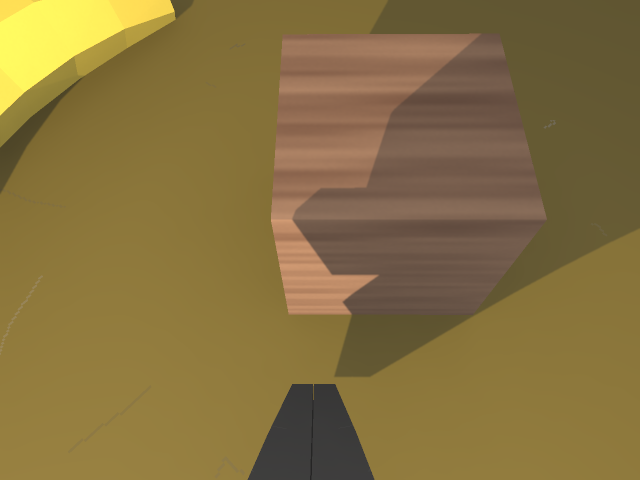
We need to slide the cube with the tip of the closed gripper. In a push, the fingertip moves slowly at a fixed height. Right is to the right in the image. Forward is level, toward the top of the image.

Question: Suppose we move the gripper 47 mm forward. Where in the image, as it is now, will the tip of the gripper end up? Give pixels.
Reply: (316, 198)

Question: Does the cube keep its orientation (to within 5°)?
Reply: No.

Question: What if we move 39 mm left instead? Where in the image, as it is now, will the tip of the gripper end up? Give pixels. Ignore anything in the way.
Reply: (101, 413)
